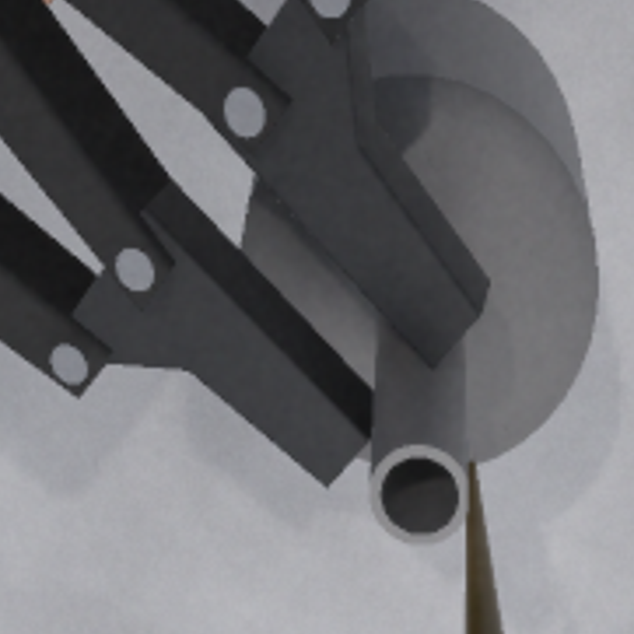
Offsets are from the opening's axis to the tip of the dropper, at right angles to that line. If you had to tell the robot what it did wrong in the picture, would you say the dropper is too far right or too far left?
I'd say it's too far right.

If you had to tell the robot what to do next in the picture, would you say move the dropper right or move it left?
I'd say move it left.

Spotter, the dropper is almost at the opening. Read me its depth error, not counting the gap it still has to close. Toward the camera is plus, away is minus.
+4.0 mm

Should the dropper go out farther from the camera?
Yes

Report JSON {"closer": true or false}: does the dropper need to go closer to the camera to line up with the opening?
{"closer": false}
